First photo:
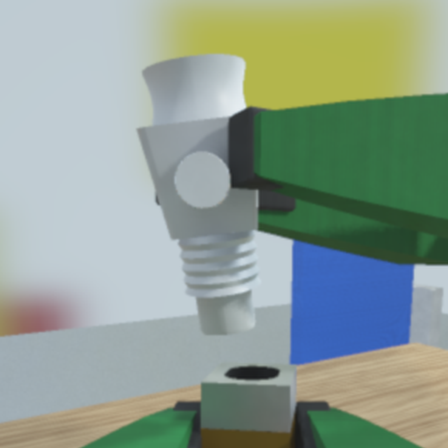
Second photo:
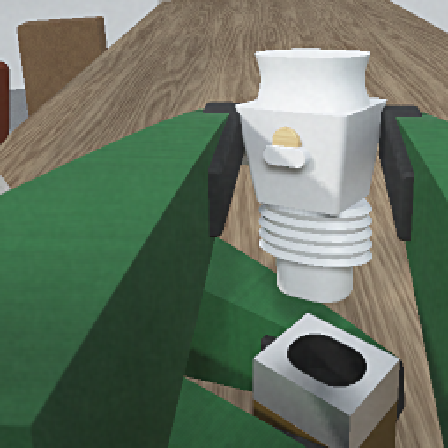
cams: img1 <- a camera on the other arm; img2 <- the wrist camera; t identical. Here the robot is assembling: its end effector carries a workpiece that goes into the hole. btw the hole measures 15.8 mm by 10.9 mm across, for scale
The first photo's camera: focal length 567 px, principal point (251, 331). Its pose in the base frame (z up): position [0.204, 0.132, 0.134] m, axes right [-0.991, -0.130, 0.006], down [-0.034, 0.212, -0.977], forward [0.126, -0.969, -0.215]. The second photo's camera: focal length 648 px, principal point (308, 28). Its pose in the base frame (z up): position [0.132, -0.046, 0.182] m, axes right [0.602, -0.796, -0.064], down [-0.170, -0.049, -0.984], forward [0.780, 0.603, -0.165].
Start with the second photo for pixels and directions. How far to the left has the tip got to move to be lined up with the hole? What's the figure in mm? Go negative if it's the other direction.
-2.6
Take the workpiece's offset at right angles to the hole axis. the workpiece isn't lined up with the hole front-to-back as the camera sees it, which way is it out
back, away from the camera
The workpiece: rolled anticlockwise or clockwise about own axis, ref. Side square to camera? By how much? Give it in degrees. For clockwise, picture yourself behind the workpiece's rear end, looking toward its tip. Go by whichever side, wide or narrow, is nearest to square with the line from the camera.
29 degrees clockwise
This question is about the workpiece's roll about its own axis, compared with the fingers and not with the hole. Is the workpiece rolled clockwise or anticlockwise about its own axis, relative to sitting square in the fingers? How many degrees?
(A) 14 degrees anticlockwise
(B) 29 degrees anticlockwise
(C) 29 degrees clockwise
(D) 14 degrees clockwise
C
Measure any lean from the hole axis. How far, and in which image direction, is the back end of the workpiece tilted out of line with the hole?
2° to the left
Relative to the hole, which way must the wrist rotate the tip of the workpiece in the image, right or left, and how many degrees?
Left, 2 degrees
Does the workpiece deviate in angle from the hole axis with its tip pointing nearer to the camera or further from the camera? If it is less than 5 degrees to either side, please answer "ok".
Nearer
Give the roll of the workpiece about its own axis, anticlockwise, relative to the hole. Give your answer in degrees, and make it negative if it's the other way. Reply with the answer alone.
8
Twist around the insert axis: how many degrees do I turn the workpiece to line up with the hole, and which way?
8°, clockwise
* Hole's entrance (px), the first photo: (252, 372)
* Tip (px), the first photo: (228, 326)
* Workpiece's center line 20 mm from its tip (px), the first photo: (214, 221)
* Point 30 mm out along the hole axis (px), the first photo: (254, 223)
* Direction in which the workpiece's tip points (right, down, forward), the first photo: [0.12, 0.97, 0.22]
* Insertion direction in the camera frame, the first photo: [-0.01, 0.99, 0.12]
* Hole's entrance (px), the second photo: (326, 358)
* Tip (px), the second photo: (314, 288)
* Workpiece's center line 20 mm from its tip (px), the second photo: (313, 186)
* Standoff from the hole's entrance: 10.1 mm
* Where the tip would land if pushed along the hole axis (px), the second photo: (313, 333)
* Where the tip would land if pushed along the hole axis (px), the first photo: (228, 377)
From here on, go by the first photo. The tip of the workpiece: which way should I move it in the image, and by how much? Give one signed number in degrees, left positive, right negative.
8°
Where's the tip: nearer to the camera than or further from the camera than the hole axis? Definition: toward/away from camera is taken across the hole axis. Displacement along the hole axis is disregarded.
Nearer
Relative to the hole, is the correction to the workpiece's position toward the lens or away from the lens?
Away from the lens
